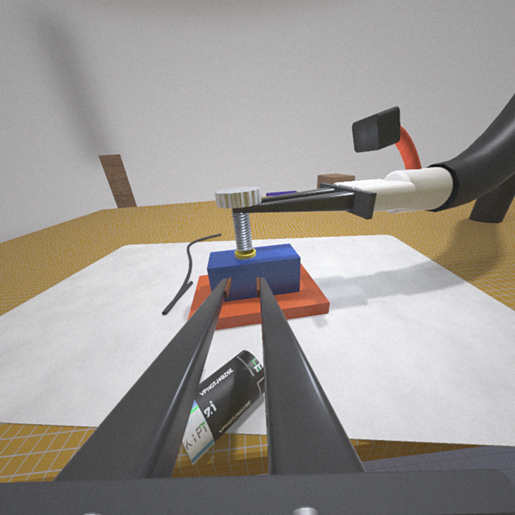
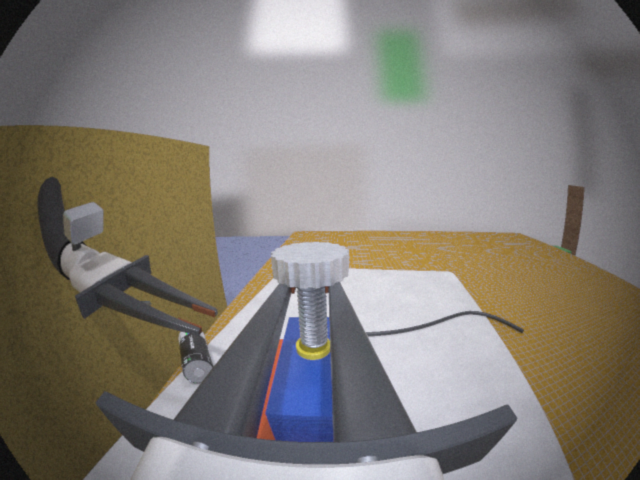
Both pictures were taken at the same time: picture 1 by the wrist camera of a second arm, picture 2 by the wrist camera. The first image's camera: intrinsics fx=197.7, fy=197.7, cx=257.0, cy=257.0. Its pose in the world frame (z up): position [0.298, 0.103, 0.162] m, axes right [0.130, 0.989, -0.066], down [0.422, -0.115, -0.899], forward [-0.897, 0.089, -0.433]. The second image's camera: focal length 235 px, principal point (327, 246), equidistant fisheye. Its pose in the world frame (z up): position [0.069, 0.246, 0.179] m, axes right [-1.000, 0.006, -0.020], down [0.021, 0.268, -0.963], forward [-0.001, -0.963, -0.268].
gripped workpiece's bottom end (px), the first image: (244, 248)
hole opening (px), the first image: (245, 251)
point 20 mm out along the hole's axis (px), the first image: (243, 235)
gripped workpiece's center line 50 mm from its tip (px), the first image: (239, 205)
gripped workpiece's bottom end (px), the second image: (314, 339)
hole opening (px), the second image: (313, 343)
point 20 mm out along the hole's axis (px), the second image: (311, 321)
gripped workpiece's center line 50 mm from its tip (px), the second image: (310, 276)
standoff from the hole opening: 3.5 mm
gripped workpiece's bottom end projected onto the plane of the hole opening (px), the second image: (314, 343)
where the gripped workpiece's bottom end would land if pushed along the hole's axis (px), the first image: (244, 250)
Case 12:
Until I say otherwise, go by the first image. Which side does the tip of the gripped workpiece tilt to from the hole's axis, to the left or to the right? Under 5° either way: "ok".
ok
